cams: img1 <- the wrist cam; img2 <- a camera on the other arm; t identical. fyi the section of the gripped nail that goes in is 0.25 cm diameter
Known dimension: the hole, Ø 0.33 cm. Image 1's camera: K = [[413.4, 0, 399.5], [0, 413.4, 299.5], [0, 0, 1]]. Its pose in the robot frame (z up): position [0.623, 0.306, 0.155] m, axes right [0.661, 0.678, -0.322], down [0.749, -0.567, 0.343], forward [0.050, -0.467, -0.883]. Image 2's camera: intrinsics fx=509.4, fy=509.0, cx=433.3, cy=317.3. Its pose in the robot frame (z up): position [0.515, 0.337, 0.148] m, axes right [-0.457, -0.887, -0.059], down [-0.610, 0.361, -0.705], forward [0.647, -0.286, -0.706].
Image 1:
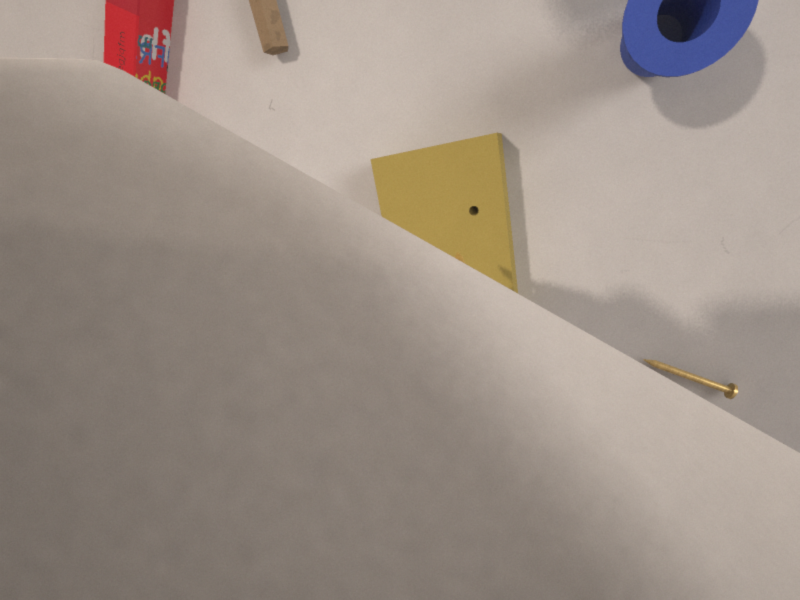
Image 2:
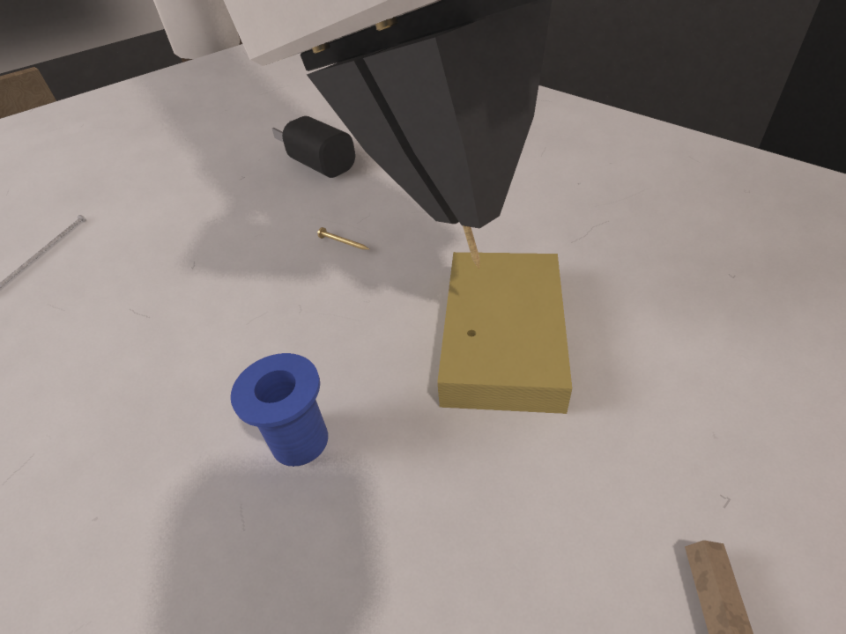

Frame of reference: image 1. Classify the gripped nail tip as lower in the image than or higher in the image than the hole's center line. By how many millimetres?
Lower, 8.9 mm
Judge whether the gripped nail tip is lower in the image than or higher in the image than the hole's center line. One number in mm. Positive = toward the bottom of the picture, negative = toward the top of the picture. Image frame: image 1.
8.9
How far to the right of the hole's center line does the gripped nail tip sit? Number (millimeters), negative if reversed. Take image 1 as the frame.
-0.5
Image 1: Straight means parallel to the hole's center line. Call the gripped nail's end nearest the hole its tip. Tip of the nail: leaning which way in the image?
Left
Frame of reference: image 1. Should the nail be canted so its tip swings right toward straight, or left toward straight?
Right
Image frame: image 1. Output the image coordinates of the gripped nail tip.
[457, 253]
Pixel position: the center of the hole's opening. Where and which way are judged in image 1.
[473, 210]
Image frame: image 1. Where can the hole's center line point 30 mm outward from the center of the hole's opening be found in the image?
[455, 227]
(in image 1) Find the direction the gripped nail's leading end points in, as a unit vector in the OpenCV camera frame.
[0.02, -0.50, 0.87]
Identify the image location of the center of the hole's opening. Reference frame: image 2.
[471, 333]
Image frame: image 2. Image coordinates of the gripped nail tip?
[479, 268]
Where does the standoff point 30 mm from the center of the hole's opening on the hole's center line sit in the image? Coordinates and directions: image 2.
[471, 268]
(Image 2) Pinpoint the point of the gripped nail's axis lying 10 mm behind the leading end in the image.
[471, 242]
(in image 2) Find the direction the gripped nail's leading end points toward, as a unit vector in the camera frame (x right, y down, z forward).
[0.29, 0.82, 0.50]
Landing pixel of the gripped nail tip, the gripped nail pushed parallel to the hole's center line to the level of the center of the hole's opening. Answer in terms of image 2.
[478, 316]
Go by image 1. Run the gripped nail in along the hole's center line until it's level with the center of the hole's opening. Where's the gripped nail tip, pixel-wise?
[470, 237]
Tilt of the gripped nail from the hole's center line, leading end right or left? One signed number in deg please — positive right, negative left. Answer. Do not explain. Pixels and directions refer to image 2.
14
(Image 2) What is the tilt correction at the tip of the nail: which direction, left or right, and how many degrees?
Left, 14°
